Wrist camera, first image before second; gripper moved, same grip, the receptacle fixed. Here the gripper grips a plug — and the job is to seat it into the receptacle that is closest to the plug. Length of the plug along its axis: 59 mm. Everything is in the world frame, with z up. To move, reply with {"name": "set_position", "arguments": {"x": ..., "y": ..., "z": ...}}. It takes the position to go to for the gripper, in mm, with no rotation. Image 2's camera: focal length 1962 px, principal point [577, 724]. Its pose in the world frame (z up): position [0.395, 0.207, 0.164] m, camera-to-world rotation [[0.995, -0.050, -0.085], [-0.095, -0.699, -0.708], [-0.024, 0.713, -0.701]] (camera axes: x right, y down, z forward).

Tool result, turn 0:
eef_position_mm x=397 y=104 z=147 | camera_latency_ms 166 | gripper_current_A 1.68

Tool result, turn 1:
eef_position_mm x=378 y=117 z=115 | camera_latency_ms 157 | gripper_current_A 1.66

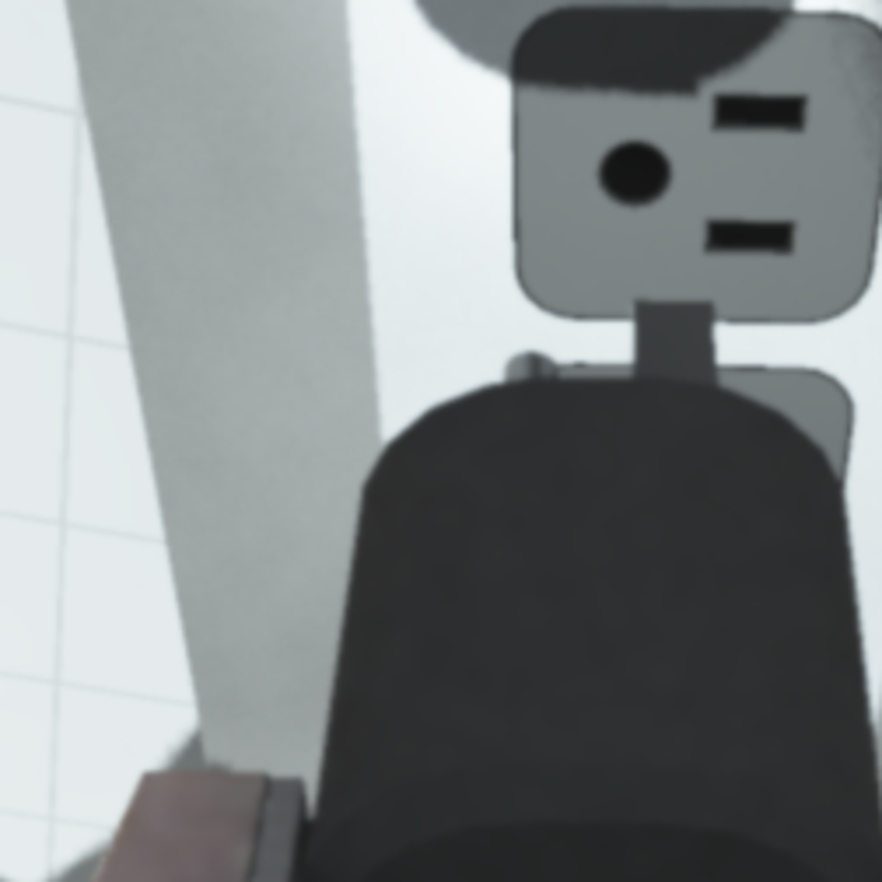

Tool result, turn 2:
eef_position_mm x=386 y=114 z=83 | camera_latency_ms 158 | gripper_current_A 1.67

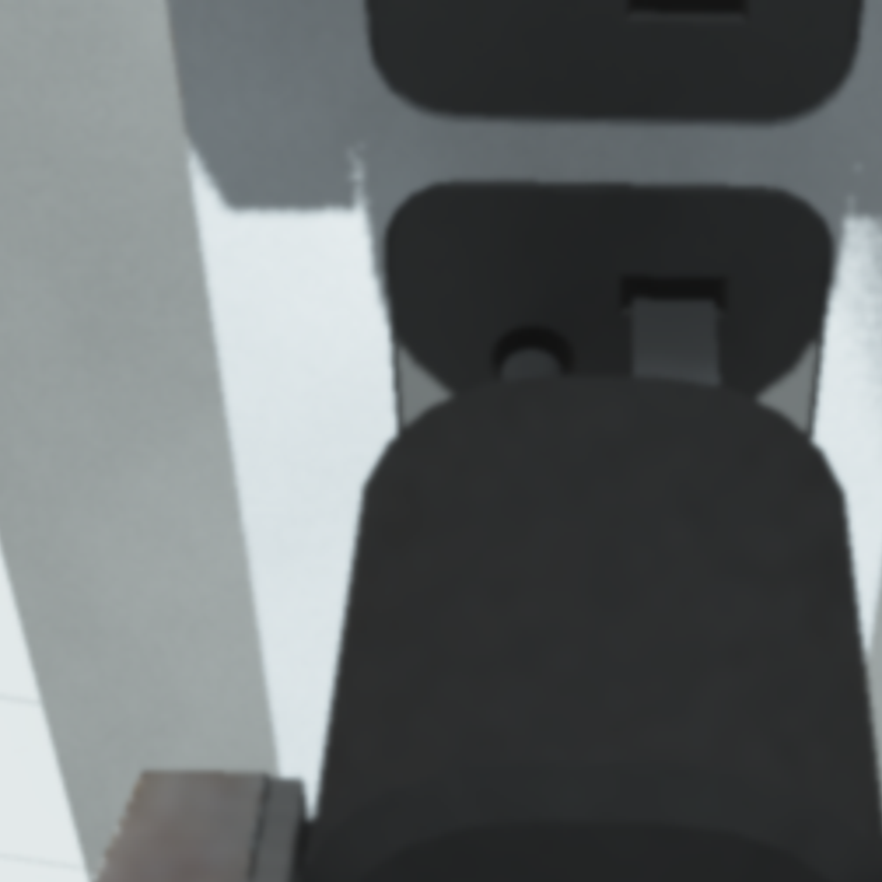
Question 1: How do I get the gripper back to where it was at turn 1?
{"name": "set_position", "arguments": {"x": 378, "y": 117, "z": 115}}
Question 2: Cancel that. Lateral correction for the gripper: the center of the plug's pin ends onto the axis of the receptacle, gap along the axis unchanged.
{"name": "set_position", "arguments": {"x": 386, "y": 114, "z": 83}}
